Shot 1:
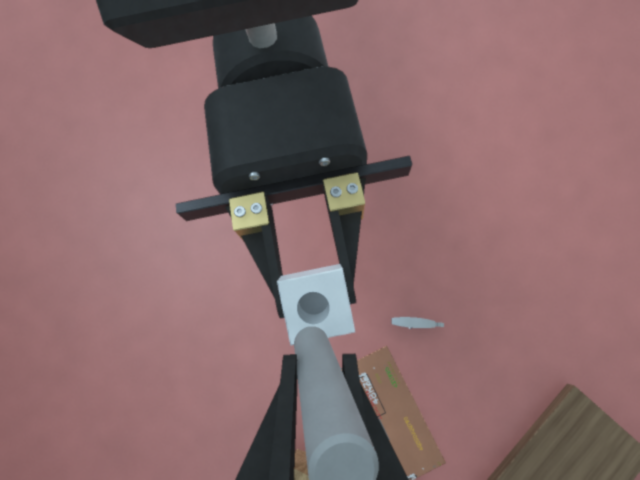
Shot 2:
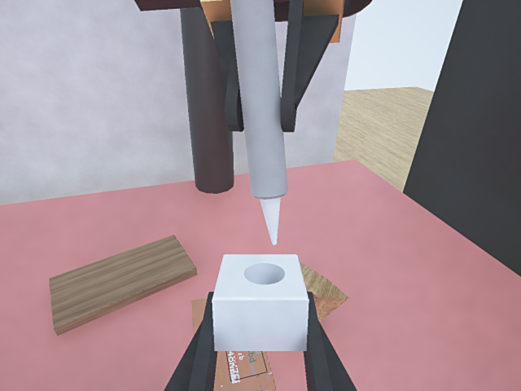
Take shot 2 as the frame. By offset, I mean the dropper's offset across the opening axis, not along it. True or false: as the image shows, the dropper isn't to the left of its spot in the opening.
True
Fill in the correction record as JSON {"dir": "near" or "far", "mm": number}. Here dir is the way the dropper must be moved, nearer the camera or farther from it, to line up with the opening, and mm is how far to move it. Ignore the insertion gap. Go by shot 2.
{"dir": "near", "mm": 6.2}
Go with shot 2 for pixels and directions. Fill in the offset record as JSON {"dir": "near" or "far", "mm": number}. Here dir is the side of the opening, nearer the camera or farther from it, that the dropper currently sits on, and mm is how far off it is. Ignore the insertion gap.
{"dir": "far", "mm": 6.2}
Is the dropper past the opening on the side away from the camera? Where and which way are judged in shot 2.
Yes
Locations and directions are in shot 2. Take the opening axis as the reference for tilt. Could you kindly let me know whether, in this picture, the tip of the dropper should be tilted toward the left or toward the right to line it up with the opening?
The tip should be tilted toward the left.
